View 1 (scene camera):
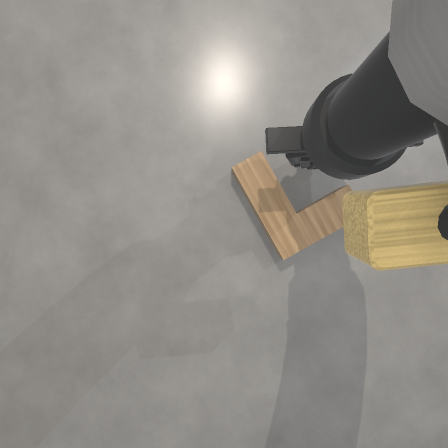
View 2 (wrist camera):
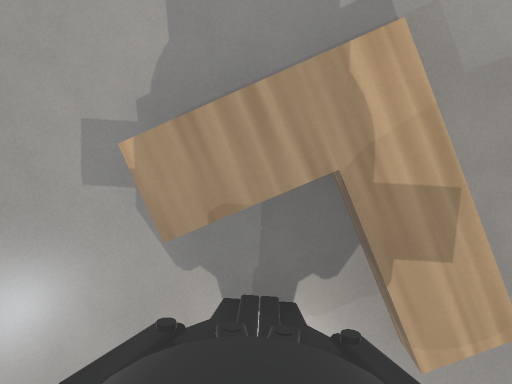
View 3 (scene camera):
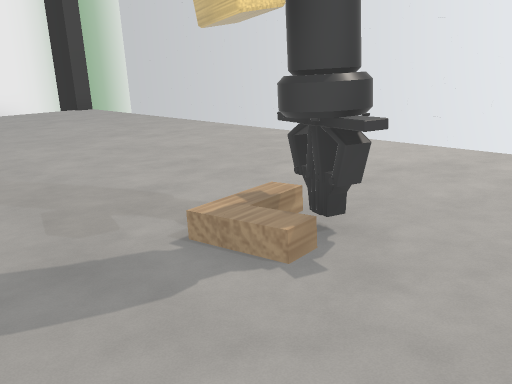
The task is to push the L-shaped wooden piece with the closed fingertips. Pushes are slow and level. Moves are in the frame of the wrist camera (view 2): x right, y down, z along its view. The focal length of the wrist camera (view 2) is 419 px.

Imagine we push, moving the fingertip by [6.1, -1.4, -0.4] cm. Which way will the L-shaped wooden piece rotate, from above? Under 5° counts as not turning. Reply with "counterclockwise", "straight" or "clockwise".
counterclockwise

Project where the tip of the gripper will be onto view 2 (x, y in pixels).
[477, 276]

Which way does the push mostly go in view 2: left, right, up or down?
right
